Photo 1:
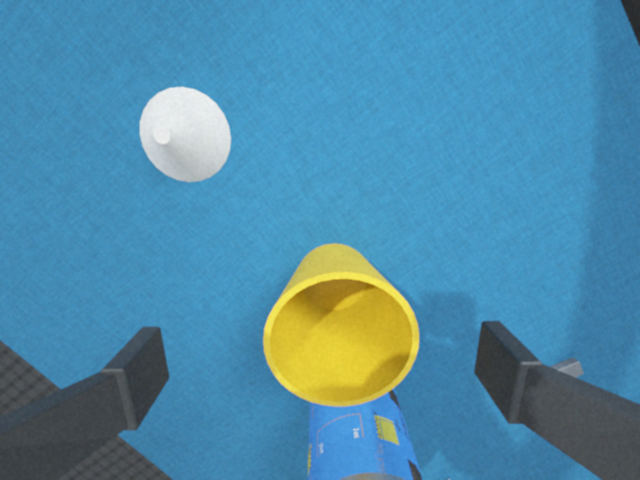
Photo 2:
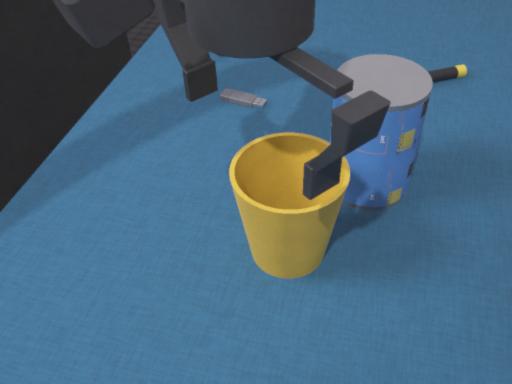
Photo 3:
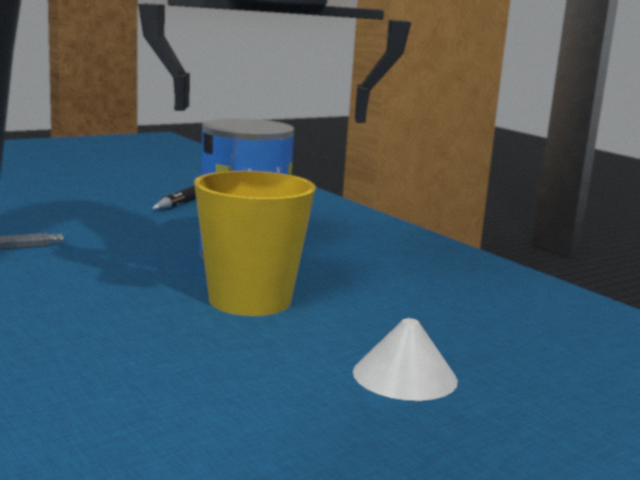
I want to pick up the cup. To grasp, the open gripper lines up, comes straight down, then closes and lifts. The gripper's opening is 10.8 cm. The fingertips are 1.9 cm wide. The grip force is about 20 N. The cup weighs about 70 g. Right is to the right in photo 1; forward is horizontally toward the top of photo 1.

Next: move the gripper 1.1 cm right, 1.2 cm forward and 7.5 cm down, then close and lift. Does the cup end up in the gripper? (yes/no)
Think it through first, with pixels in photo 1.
Open fingertips: (243, 250) and (435, 247)
Their height above the table: 6.7 cm
Way in: clear.
The fingers overlap it by 2.1 cm from their tips.
They meet a corner or a slope.
That's too steep for friction to hold.
Answer: no
